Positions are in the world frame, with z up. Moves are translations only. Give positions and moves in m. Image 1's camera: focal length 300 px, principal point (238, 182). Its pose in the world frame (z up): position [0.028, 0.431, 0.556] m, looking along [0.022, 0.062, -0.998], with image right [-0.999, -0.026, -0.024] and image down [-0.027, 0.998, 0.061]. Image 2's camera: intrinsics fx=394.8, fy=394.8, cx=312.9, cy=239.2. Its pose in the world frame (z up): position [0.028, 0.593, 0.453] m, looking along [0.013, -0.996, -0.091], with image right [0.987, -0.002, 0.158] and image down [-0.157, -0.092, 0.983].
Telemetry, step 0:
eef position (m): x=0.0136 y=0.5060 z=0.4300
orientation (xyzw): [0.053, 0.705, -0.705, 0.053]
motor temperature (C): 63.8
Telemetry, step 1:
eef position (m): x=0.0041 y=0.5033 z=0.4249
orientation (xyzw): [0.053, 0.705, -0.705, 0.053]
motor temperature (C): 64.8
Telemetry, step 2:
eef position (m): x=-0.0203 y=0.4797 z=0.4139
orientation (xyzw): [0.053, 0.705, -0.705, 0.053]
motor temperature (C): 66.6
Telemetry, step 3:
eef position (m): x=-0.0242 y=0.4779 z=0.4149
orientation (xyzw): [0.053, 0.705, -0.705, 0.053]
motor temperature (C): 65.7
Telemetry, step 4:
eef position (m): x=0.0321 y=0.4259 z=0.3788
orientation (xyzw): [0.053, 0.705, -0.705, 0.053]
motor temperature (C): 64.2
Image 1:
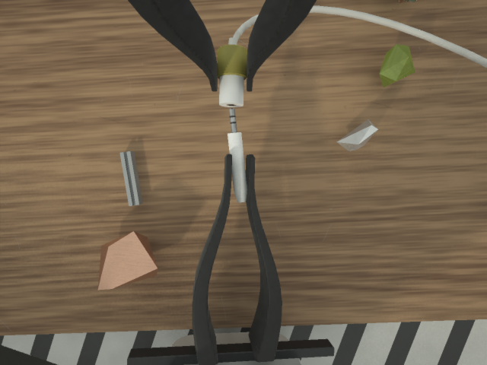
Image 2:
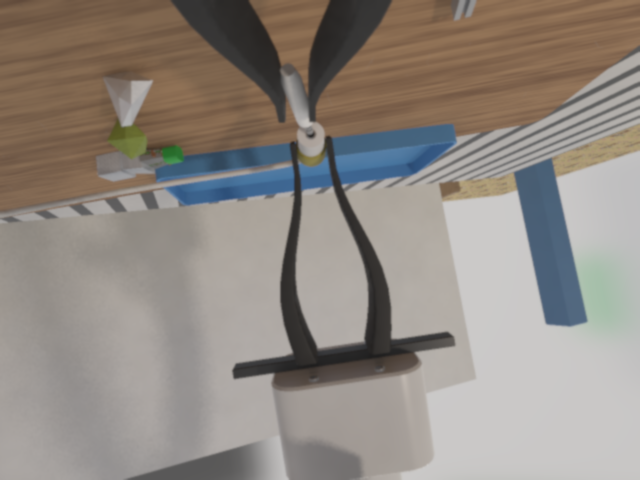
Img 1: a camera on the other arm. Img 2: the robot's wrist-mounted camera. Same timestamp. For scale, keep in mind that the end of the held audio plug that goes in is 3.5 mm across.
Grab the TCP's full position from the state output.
x=0.0321 y=0.4259 z=0.3788
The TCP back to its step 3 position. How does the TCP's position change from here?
x=-0.0563 y=0.0520 z=0.0361
